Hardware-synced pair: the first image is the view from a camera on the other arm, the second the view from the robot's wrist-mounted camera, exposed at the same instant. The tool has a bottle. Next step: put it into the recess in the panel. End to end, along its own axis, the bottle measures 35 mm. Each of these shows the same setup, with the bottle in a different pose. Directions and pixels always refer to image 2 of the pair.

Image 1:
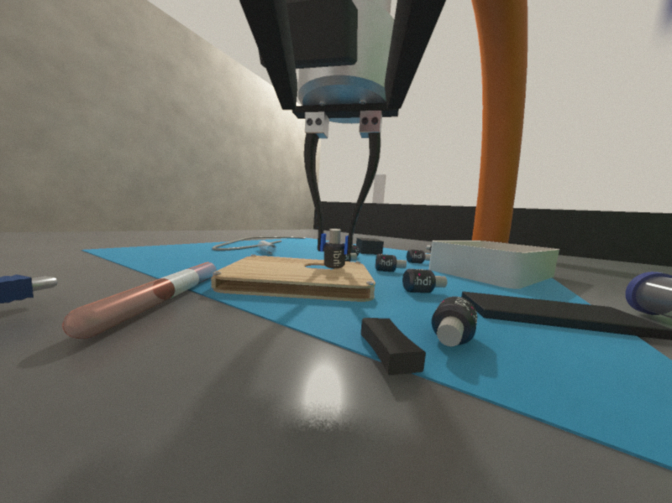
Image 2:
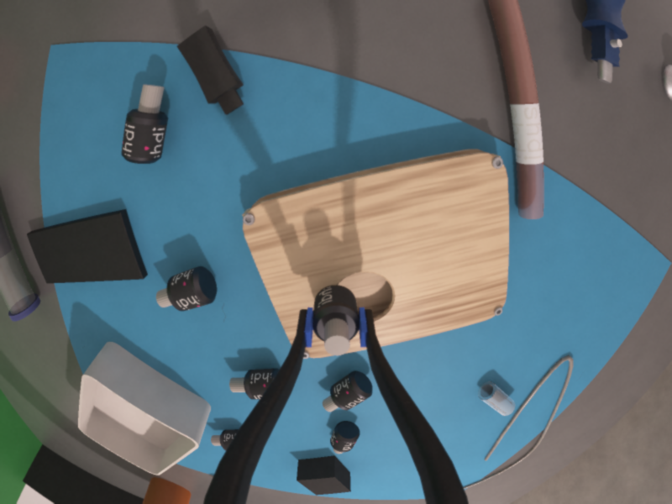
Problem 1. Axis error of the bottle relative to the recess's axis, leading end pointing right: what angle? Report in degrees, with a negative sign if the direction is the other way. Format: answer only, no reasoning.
-2
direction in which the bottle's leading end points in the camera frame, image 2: [-0.02, -0.35, 0.93]

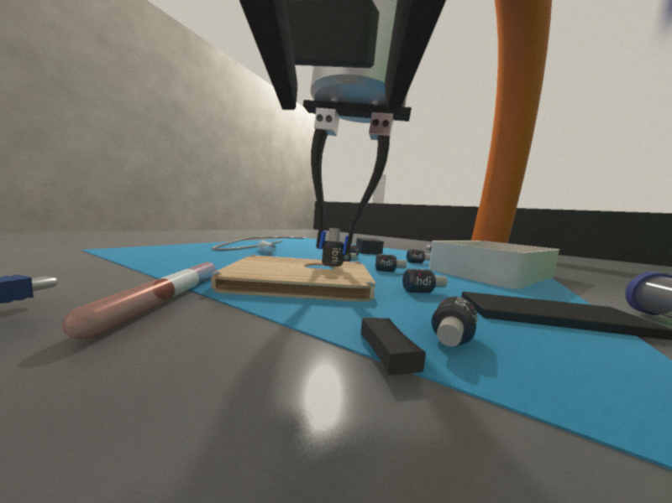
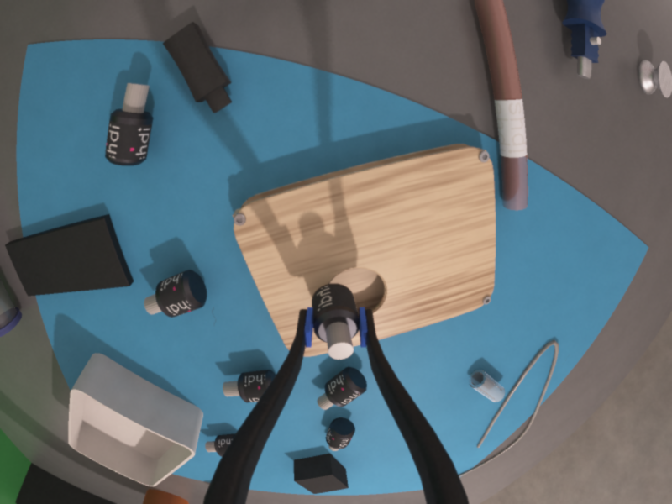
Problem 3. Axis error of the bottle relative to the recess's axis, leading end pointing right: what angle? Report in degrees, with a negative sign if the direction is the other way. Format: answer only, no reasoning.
0
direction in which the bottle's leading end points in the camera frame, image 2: [-0.11, -0.49, 0.87]

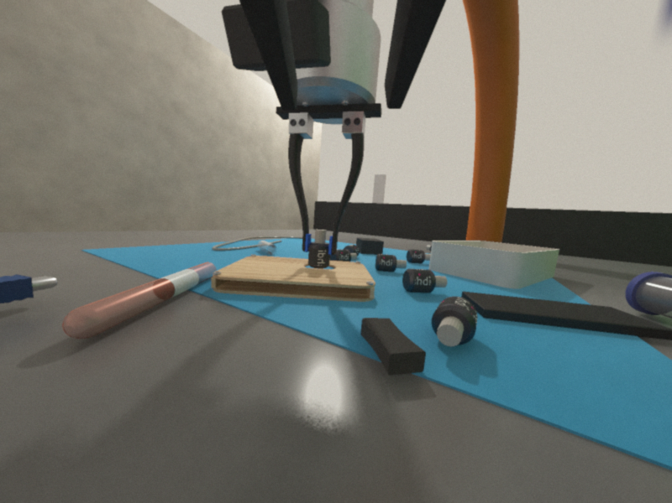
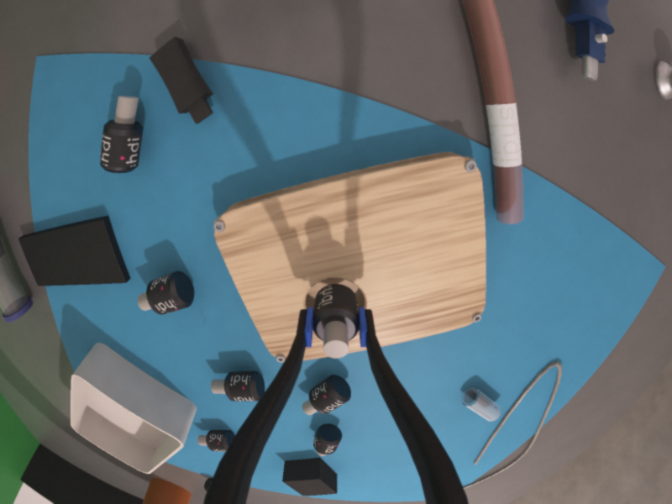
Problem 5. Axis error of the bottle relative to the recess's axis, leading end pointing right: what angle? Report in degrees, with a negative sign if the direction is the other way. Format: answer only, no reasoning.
0
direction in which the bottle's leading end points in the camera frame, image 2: [0.00, -0.44, 0.90]

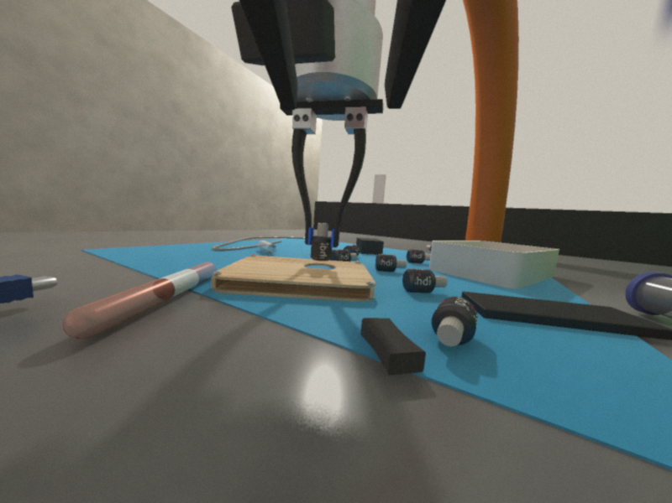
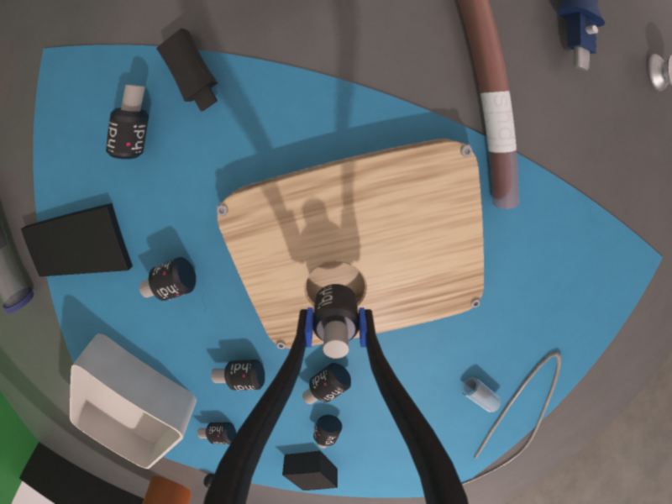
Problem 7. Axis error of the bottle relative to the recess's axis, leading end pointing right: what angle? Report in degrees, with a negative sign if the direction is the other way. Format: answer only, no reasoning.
0
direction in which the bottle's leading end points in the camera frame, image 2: [0.00, -0.44, 0.90]
